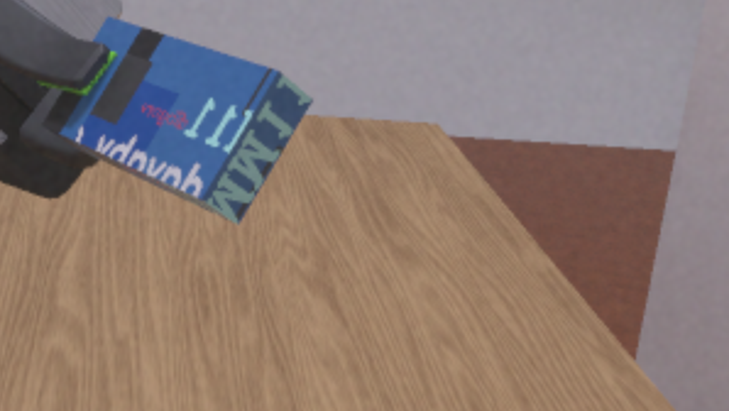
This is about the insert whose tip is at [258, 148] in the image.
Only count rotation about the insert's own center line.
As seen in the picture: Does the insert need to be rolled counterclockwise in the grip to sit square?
No
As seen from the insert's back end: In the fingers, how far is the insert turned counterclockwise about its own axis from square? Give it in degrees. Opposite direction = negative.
-9
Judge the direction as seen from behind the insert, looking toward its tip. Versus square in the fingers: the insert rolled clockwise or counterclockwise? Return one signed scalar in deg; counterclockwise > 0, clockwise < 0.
-9
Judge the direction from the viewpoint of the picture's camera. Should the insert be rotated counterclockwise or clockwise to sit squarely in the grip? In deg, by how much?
Clockwise, 9 degrees
